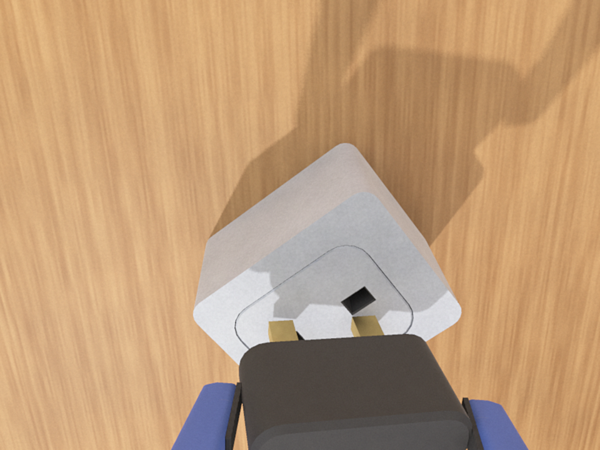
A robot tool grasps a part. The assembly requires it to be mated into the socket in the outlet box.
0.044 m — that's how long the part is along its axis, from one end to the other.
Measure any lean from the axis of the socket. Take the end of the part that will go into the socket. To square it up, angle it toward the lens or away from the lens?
Away from the lens
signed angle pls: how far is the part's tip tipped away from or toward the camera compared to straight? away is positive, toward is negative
-3°
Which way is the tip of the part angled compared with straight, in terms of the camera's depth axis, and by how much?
Toward the camera, 3°
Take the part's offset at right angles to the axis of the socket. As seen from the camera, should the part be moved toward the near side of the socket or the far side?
far
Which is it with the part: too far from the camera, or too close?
Too close to the camera, 1.2 mm.
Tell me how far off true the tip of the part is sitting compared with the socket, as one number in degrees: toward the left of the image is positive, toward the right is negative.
7°
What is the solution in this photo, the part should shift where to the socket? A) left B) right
B
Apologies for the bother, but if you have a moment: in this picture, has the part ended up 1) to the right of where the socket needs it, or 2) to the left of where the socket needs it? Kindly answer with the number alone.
2
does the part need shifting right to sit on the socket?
yes
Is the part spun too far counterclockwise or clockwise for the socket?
Clockwise
